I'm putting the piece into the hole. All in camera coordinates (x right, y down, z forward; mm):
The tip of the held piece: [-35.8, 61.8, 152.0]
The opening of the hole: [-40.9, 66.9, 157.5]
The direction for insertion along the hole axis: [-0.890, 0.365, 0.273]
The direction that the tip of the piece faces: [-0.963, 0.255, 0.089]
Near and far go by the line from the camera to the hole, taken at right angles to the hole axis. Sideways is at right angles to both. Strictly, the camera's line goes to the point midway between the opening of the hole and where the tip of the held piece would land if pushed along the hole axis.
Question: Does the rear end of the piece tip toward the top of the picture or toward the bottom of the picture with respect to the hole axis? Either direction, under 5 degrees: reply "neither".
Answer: neither
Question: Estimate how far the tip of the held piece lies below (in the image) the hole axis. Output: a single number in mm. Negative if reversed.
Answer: -2
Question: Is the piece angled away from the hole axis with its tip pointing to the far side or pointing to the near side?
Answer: Near side
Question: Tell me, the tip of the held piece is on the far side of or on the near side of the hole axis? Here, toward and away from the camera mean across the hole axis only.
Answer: Near side
